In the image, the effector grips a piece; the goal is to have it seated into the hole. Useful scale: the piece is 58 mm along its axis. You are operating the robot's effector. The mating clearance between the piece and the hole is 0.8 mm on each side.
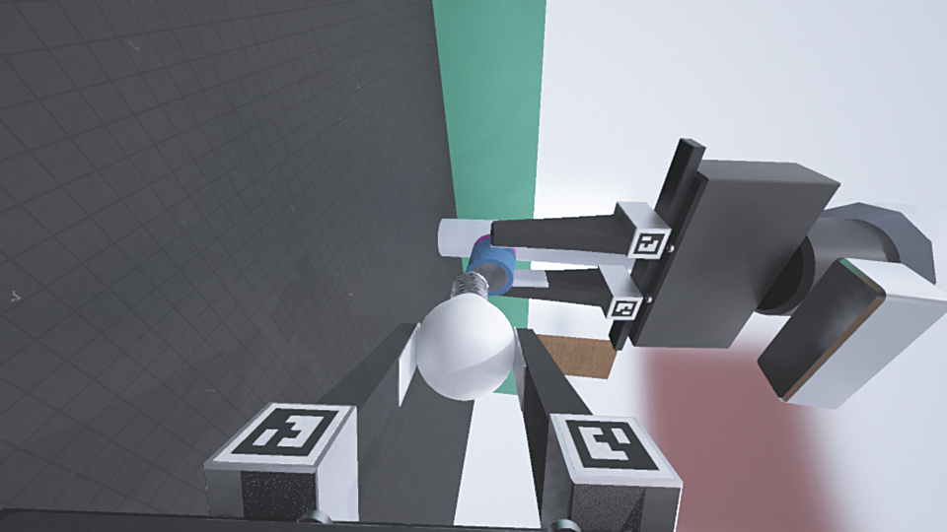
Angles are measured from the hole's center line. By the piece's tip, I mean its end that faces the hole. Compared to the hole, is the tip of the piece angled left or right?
Left.
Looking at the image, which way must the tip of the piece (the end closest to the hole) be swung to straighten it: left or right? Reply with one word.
right
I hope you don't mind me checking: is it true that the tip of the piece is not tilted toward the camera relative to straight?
Yes
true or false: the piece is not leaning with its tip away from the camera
false
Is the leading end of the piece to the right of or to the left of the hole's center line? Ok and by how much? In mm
Left, 8.3 mm
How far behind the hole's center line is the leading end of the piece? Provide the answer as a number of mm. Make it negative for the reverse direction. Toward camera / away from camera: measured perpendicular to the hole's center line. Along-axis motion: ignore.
-2.2
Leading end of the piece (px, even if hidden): (470, 285)
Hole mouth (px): (489, 277)
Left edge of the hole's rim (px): (471, 273)
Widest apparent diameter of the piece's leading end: 32 px
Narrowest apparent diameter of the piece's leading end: 26 px
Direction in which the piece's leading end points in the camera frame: [0.02, -0.55, 0.84]
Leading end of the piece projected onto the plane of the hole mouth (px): (474, 270)
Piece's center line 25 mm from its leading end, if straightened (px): (460, 322)
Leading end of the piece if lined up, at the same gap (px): (486, 292)
